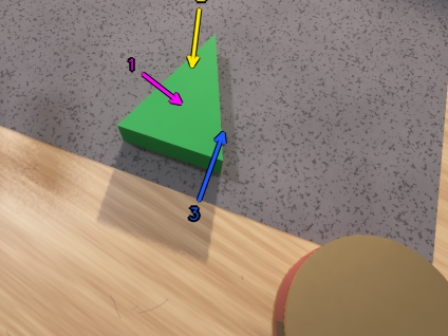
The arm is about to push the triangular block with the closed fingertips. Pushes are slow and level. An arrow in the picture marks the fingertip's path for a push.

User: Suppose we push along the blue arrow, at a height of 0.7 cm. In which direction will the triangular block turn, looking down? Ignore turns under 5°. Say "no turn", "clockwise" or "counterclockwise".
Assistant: counterclockwise
